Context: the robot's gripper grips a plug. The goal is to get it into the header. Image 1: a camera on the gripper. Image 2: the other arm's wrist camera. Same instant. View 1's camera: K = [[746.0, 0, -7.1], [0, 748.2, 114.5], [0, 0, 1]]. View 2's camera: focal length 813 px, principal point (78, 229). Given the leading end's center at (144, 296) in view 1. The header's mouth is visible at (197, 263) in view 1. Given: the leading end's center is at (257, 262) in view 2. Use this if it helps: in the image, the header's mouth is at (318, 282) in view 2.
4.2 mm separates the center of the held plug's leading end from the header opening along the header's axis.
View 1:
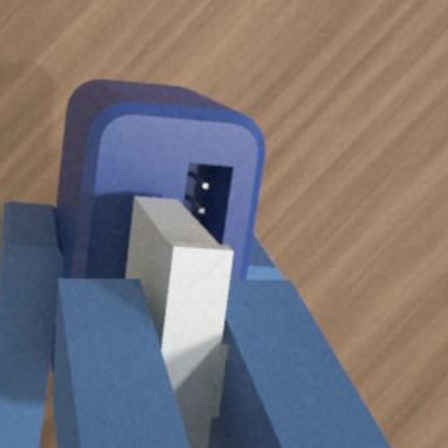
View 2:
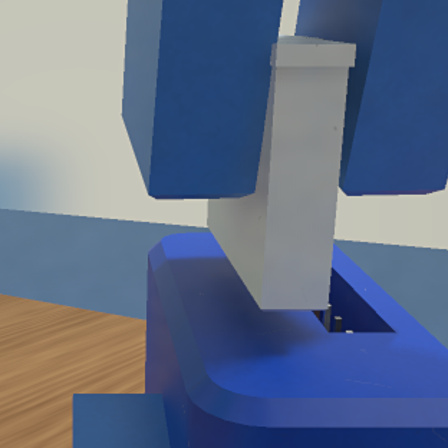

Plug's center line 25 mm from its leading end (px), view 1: (184, 375)
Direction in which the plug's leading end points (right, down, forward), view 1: [0.00, -0.15, 0.99]
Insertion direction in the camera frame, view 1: [0.00, -0.15, 0.99]
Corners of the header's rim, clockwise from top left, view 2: (261, 245), (311, 245), (396, 333), (328, 333)
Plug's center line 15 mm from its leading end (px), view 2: (265, 137)
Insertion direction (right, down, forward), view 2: [0.00, 0.96, 0.27]
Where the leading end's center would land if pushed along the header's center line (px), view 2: (255, 295)
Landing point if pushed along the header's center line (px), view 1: (139, 286)

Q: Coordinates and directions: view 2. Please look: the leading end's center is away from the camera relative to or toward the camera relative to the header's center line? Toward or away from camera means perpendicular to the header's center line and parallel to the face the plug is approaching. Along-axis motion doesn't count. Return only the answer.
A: Toward

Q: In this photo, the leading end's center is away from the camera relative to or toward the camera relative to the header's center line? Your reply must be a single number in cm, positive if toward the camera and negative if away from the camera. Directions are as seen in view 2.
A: 0.70

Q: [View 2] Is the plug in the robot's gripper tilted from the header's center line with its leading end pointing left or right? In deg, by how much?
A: 0 degrees

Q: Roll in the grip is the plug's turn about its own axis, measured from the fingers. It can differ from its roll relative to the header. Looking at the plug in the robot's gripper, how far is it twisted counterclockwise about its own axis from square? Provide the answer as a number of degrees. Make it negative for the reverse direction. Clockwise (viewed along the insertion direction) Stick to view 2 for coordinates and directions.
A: -4

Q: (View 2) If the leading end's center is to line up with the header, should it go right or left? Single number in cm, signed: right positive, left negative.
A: 0.74

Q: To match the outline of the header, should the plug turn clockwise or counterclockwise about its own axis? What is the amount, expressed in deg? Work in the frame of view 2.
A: Clockwise, 1 degree

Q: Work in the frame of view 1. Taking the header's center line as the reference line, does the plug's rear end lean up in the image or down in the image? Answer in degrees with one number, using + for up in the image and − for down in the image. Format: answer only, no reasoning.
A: 0

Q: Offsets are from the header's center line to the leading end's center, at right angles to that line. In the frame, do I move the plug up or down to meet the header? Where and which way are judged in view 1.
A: up

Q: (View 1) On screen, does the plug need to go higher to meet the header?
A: Yes
